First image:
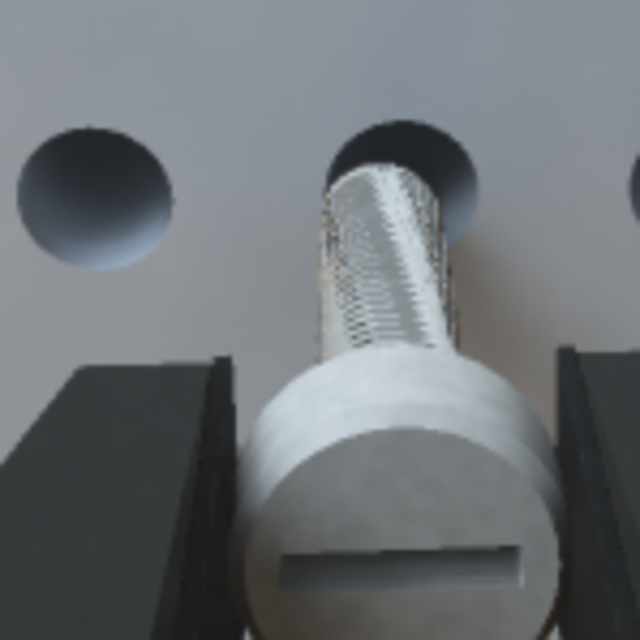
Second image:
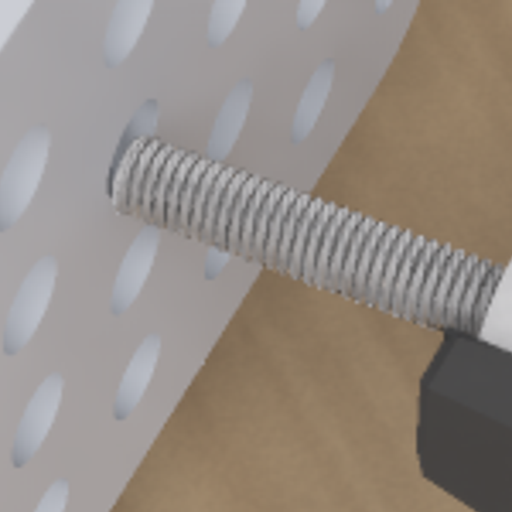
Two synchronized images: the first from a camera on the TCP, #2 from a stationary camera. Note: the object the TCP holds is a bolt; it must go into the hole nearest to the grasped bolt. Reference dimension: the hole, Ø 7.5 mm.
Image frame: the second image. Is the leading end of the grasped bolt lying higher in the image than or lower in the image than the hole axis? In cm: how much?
0.2 cm lower
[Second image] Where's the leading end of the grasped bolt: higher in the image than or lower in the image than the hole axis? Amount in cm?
0.2 cm lower
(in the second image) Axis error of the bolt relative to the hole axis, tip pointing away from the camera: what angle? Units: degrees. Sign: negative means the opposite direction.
+3.9
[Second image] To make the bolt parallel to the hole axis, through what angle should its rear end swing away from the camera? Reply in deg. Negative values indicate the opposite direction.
+3.9
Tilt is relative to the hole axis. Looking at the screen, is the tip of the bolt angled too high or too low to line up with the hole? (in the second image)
Too low
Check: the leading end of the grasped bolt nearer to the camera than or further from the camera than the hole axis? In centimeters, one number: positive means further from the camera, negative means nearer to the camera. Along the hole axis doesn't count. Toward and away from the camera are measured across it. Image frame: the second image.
0.0
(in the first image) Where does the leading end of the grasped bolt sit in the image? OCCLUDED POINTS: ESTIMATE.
x=380, y=220
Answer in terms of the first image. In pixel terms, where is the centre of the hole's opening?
x=402, y=192
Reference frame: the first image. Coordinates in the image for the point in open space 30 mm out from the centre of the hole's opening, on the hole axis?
x=422, y=534
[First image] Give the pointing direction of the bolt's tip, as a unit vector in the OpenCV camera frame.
[-0.06, -0.33, 0.94]
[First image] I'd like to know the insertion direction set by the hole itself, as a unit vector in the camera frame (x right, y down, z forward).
[-0.05, -0.41, 0.91]
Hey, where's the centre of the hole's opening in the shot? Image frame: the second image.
x=133, y=148
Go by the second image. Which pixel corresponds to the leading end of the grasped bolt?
x=130, y=172
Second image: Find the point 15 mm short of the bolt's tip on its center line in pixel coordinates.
x=321, y=243
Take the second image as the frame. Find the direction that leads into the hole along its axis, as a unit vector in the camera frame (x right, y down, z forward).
[-0.87, -0.43, 0.24]
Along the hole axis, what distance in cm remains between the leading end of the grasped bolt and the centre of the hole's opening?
0.0 cm
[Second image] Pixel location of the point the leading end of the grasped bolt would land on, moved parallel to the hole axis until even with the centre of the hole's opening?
x=125, y=170
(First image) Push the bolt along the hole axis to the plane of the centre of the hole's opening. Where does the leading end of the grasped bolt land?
x=380, y=216
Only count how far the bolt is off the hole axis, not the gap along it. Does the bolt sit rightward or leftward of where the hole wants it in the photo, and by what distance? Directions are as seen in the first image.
Leftward, 1 mm
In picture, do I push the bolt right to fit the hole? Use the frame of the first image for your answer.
Yes
